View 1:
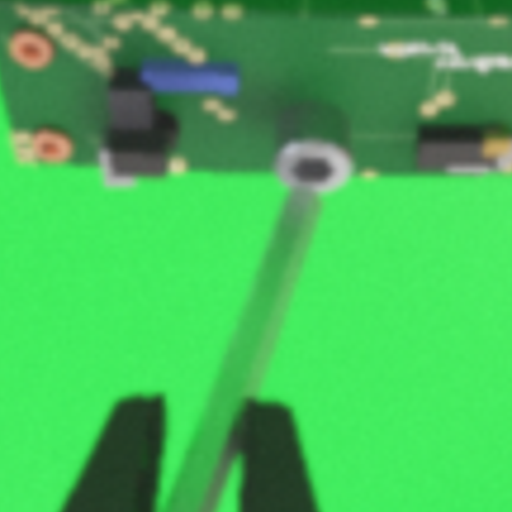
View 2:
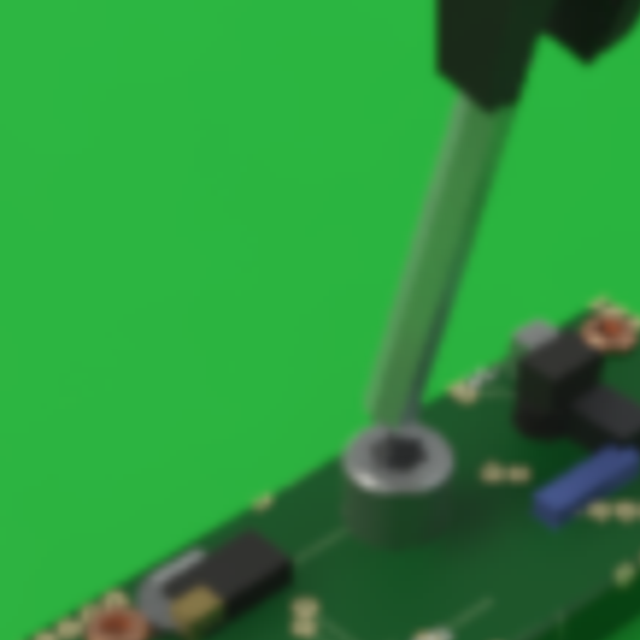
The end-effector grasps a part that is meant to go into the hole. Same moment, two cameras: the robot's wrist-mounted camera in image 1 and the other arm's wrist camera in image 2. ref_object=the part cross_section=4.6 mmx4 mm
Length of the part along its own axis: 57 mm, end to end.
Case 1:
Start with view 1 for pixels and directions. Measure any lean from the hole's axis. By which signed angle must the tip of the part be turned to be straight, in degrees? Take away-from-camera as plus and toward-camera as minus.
-5°

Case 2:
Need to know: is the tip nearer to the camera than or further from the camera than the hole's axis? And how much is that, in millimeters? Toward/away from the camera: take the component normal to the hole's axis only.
2.1 mm further

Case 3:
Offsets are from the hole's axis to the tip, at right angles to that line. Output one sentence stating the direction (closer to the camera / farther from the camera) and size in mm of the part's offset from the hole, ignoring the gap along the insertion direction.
The part is 2.1 mm farther from the camera.

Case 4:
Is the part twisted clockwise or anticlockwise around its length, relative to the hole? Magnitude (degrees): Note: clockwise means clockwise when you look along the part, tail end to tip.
Hard to tell from this view: somewhere between 5° clockwise and 24° anticlockwise. I'd look again from closer, or from another side.

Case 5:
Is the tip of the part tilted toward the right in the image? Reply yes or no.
yes

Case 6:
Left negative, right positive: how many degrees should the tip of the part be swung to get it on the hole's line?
-14°
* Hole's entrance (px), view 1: (312, 170)
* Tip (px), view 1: (304, 196)
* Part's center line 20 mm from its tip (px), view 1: (255, 334)
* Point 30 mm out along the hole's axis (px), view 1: (312, 408)
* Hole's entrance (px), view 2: (398, 453)
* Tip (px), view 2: (388, 416)
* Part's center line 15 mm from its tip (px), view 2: (439, 254)
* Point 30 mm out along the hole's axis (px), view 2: (415, 125)
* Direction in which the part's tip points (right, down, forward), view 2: [-0.21, 0.76, 0.61]
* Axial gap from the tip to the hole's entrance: 2.1 mm
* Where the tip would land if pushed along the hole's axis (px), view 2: (387, 436)
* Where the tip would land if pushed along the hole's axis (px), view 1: (305, 182)

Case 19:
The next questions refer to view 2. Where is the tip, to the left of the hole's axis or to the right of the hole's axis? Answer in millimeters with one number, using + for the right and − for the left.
-1.0
